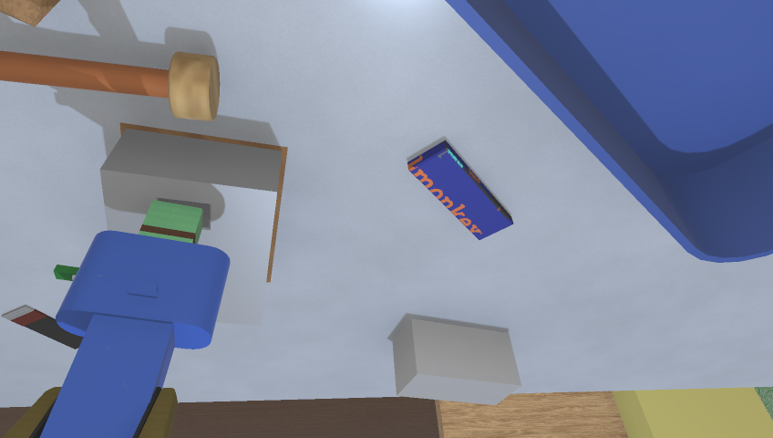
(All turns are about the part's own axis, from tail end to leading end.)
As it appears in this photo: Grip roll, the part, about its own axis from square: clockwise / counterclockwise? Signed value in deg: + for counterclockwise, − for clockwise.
-12.5

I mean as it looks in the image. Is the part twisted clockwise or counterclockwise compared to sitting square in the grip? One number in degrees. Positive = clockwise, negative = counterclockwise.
12.5
